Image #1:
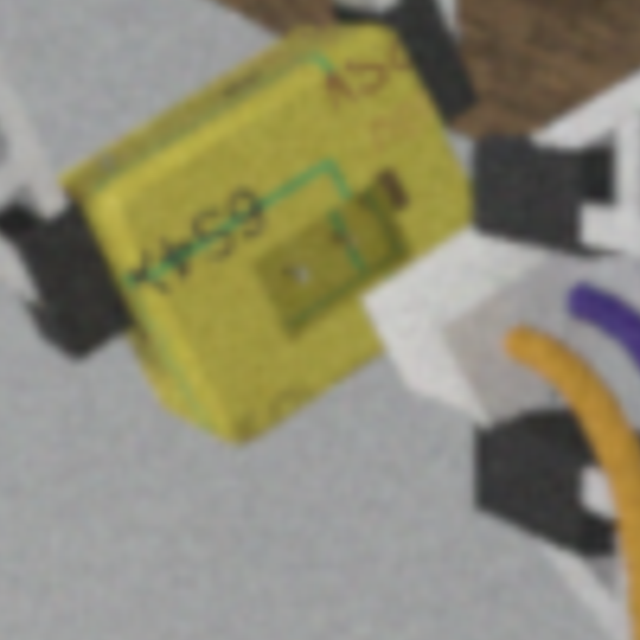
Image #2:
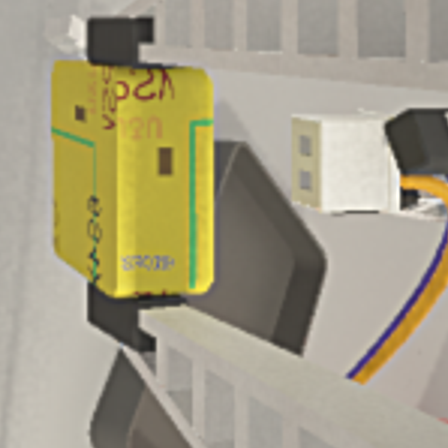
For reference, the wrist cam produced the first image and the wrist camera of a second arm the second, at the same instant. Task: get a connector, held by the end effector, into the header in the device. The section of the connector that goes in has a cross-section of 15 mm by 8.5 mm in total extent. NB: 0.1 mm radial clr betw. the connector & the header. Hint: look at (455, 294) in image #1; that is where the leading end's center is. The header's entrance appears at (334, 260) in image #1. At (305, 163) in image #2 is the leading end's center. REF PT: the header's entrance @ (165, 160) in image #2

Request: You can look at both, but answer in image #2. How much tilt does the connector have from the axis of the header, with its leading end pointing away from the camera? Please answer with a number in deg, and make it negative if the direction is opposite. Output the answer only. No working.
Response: 0

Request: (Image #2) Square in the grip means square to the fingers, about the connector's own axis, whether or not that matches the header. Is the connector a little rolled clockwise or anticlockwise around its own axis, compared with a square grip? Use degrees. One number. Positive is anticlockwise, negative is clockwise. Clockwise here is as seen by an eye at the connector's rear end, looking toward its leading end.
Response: 29

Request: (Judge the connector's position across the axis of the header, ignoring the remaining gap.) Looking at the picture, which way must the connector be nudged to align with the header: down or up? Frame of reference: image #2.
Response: Up

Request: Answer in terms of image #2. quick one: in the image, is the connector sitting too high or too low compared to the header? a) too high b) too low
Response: b

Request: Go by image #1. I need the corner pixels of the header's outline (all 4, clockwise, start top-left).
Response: (248, 262), (378, 179), (418, 257), (291, 342)

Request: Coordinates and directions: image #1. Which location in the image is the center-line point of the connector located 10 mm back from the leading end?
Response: (520, 313)

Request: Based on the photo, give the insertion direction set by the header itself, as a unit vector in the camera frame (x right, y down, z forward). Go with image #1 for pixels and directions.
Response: [-0.28, 0.00, 0.96]

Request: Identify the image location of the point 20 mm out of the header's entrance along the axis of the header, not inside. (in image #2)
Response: (275, 157)

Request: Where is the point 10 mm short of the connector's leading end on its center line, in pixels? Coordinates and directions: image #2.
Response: (358, 161)

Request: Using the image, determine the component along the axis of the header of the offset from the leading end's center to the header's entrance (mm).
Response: 24.9 mm

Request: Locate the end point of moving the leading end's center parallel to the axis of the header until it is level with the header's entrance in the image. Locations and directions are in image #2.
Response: (168, 166)

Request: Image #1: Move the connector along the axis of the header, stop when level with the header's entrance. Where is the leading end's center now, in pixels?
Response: (322, 257)
